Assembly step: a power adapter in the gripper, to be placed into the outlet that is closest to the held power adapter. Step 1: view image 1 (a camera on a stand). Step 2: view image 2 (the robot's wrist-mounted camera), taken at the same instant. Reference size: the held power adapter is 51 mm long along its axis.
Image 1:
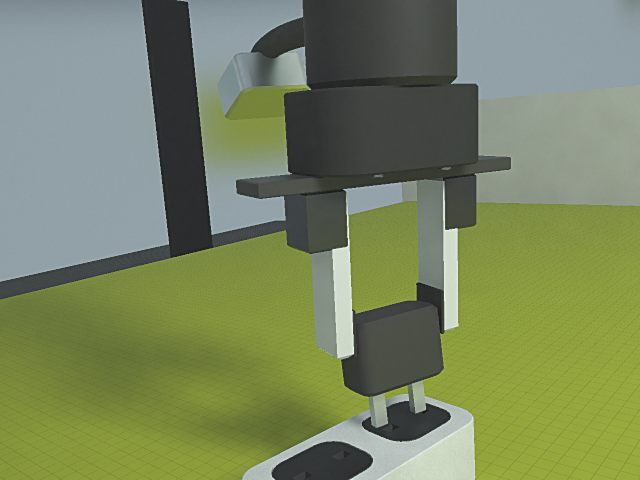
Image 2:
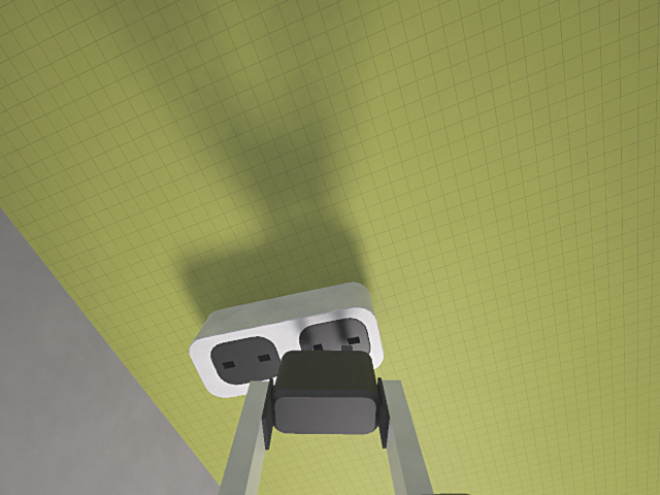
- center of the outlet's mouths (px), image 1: (406, 419)
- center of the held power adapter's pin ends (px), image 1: (399, 418)
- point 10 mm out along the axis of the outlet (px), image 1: (405, 399)
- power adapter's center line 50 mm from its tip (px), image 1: (386, 313)
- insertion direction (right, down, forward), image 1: [0.07, 0.98, 0.17]
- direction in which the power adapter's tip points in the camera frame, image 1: [0.13, 0.99, 0.11]
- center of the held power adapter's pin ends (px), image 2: (327, 347)
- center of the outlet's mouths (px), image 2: (335, 344)
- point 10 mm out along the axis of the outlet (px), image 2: (335, 355)
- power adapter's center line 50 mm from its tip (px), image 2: (325, 414)
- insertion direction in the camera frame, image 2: [-0.01, -0.39, 0.92]
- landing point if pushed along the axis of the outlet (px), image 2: (327, 345)
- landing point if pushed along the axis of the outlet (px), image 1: (399, 422)

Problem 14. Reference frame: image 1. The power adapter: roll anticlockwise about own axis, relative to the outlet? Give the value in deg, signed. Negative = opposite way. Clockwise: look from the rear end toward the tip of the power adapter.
-13

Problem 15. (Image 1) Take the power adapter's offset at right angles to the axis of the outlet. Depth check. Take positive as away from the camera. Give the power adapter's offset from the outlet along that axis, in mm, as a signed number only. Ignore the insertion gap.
-3

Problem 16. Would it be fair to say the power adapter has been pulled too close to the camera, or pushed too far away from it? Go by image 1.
pulled

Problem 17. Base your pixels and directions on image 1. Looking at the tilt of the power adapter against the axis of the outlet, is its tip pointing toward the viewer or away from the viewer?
toward

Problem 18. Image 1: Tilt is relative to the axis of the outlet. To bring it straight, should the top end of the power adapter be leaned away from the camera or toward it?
Lean it 3 degrees toward the camera.

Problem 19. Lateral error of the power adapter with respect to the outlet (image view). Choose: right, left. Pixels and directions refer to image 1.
Left

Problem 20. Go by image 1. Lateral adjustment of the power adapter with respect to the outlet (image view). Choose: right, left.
Right

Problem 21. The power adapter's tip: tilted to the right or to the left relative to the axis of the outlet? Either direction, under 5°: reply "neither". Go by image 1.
neither

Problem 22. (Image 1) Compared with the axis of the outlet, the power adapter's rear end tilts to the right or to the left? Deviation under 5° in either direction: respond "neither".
neither
